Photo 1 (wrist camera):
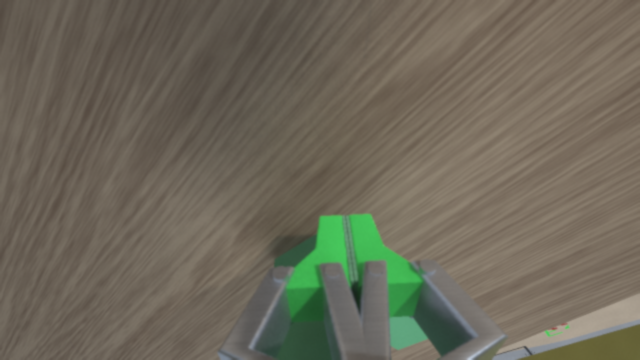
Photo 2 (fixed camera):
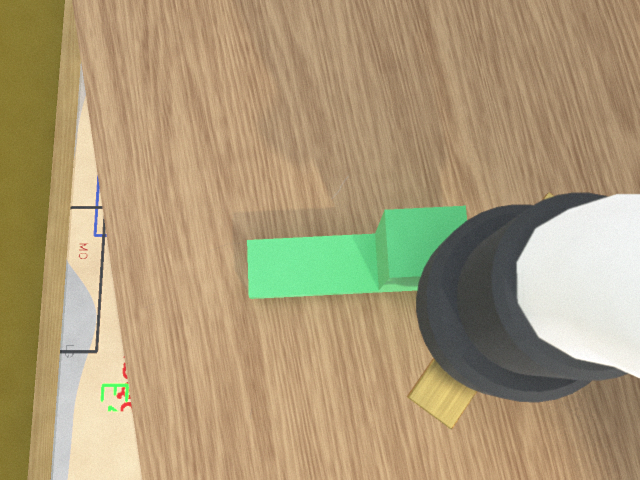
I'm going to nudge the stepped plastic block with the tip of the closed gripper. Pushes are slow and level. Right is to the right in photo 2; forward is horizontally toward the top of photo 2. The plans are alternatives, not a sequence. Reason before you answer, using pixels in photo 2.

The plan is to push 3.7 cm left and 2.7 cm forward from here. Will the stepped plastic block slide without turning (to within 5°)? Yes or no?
Center of mass: (394, 256)
Path: (472, 315) to (403, 266)
The line of the push goes through the center of mass.
The fingertip meets that side 51° from head-on, so it slides along it, and the force ends up right of the center of mass.
That turns it counterclockwise.
Answer: No

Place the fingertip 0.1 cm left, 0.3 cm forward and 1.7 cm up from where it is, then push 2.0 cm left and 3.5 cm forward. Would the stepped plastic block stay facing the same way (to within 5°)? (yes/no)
Center of mass: (394, 256)
Path: (478, 306) to (437, 240)
Looking along the push, its line passes 2.3 cm right of the center of mass.
Pushing on the right turns it counterclockwise.
Answer: no
